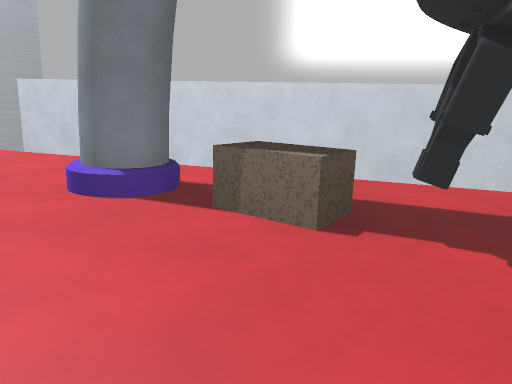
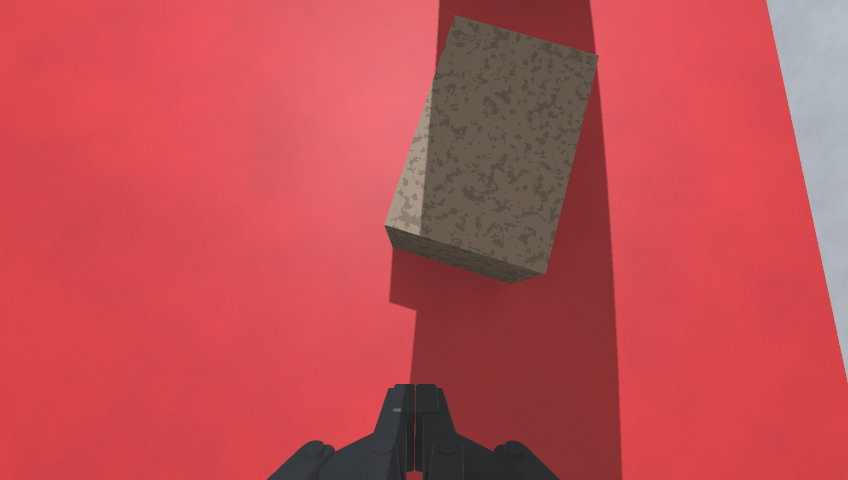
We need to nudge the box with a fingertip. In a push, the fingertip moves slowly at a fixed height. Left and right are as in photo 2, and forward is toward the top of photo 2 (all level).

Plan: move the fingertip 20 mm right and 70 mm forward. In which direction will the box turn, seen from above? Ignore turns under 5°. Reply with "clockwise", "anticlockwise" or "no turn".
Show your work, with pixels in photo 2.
The push goes from [415, 411] to [473, 194].
In photo 2, it goes mostly up.
The center of mass is at [485, 161]. Projected to the push's height, it's at [490, 149].
The push's line passes through the center of mass.
Pushing up, through the center of mass, slides it with almost no turn.
Answer: no turn

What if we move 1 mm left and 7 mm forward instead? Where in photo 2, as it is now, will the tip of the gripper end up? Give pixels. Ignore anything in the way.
[412, 386]

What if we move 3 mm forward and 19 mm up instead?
[415, 416]

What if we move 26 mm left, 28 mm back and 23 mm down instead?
[342, 479]

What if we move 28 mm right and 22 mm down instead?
[489, 395]

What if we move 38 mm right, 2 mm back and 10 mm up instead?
[547, 426]

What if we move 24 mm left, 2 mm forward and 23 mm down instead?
[349, 389]
